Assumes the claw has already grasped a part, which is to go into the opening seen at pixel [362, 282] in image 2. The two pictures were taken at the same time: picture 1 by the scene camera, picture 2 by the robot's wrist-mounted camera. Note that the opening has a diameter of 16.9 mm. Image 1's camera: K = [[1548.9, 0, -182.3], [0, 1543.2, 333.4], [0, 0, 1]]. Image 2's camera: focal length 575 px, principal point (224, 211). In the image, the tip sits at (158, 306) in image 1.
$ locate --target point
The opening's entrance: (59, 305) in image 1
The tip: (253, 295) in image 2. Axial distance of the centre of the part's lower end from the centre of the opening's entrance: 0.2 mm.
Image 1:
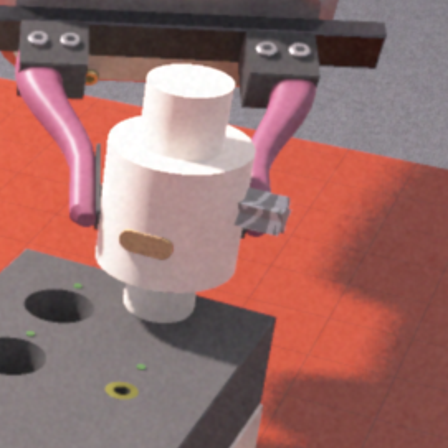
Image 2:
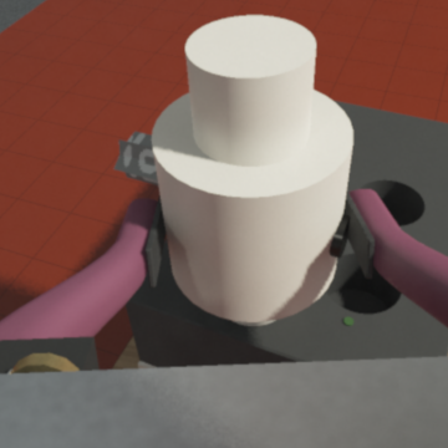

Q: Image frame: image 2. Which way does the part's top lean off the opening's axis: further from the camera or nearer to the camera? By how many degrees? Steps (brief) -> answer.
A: Tip at (253, 295)
50 mm back along its center line: (250, 92)
If it were straight, that would be at (252, 93)
The difference has a component of 1.4 px further from the camera
At about 3.65 px/mm, that's 1.4 / 3.65 = 0.4 mm
Its top leans asin(0.4 / 50) = 0° that way
=> 0°
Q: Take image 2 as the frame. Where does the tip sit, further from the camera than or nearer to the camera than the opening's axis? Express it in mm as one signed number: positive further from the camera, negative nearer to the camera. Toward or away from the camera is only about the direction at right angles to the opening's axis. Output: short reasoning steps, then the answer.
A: Image 2: tip at (253, 295), opening at (362, 282)
Image 1: tip at (158, 306), opening at (59, 305)
Let g be the gap along the axis, d the offset away from image 2's camera, and s the offset to the right in image 2
s ≈ -22.7 mm
In image 2 it looks -7.7 mm out along the axis: 0.65 g + 0.76 d + 0.1 s = -7.7
In image 1 it looks 2.2 mm out along the axis: 0.87 g - 0.49 d + 0.07 s = 2.2
Solving: g = 0.2 mm, d = -7.3 mm
=> -7.3
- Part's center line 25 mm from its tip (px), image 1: (171, 213)
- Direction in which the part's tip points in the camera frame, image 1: [-0.01, 0.85, 0.52]
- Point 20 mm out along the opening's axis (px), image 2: (375, 216)
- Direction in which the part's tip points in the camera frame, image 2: [0.04, 0.73, 0.69]
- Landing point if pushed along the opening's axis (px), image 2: (253, 296)
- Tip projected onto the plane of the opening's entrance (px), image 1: (158, 306)
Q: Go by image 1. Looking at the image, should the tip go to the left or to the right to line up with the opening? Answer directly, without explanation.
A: Left
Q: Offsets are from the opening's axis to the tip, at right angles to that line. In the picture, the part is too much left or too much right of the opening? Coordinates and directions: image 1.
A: Too much right
